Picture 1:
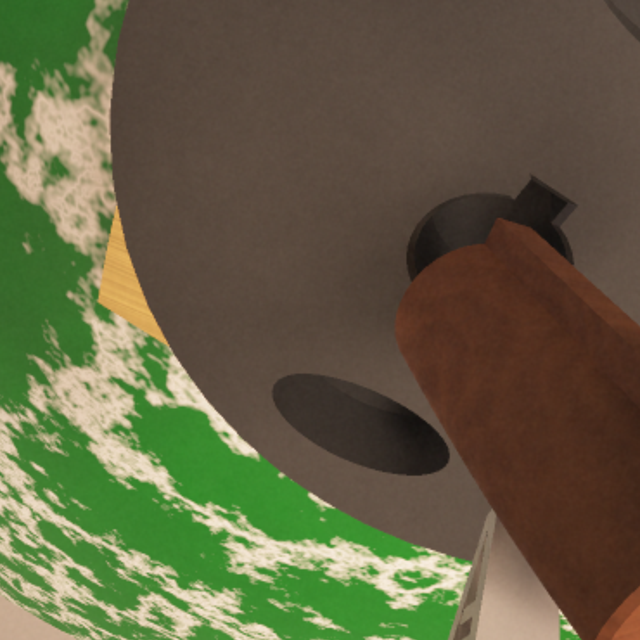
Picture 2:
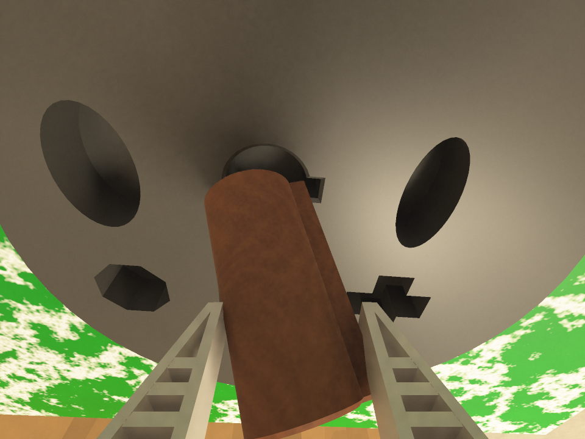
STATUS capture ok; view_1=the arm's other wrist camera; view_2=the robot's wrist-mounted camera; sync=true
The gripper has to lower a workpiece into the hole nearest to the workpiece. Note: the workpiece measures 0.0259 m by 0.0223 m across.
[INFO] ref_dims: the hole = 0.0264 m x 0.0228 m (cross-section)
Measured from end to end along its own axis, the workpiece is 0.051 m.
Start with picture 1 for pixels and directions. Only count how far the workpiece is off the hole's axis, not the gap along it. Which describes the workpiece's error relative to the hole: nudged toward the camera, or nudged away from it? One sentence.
It's nudged away from the camera.
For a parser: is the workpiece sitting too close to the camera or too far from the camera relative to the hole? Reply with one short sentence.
It is too far from the camera.
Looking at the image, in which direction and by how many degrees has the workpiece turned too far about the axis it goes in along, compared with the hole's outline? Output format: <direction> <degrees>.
counterclockwise 5
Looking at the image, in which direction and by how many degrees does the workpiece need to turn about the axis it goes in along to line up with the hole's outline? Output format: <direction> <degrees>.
clockwise 5
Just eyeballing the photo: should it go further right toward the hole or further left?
It should go further right.
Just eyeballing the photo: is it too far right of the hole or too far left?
It's too far left.
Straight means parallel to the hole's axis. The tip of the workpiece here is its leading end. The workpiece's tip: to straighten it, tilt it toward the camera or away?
Toward, by 8°.
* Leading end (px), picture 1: [467, 311]
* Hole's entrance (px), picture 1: [489, 267]
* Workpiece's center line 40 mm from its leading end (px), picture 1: [633, 519]
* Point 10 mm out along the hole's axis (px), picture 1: [483, 310]
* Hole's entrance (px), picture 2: [266, 186]
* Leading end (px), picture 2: [247, 195]
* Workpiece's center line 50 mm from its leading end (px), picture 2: [305, 417]
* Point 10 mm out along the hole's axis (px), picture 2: [263, 206]
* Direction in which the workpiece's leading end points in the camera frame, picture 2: [-0.28, -0.84, 0.47]
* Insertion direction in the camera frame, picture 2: [0.01, -0.59, 0.81]
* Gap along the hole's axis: 6.3 mm
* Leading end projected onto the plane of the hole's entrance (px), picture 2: [250, 183]
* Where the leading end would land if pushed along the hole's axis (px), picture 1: [472, 285]
